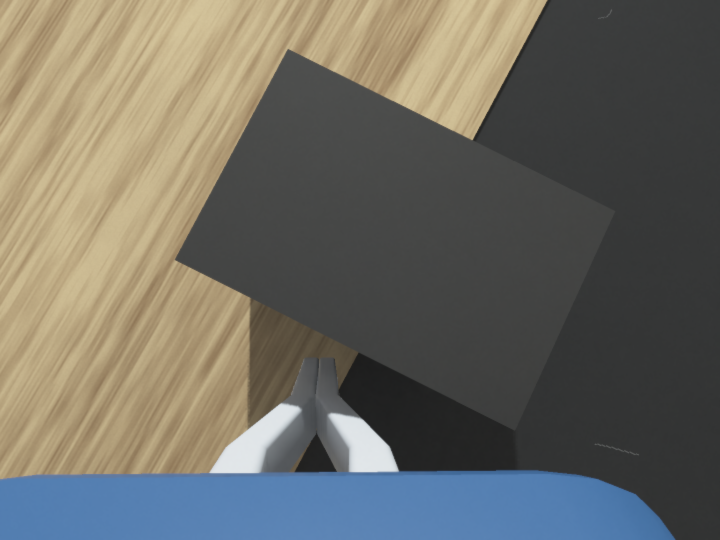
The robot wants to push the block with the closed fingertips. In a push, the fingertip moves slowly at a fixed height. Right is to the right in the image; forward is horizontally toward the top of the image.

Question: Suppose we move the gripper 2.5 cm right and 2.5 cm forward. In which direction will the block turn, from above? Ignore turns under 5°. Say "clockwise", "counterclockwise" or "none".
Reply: counterclockwise

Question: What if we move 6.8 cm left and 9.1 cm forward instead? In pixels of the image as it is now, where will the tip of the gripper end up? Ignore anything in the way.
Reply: (117, 102)
